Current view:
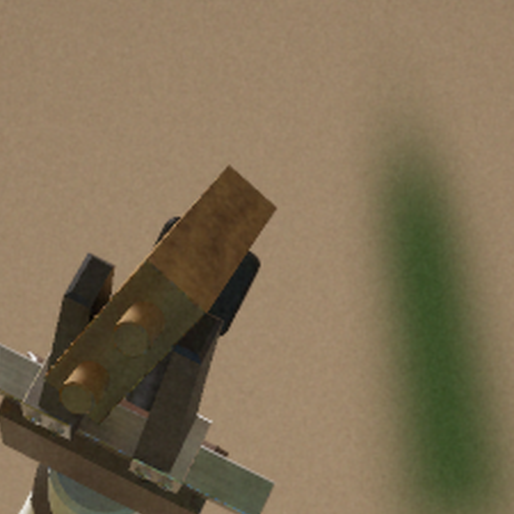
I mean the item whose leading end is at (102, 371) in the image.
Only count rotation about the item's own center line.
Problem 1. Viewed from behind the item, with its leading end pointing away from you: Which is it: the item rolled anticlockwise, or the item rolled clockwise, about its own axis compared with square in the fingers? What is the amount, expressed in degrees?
16° anticlockwise

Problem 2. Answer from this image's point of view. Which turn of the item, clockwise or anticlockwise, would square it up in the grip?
Anticlockwise

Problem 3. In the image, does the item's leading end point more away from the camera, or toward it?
Toward

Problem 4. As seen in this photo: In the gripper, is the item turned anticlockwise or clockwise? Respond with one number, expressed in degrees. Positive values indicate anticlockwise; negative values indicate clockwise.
-16
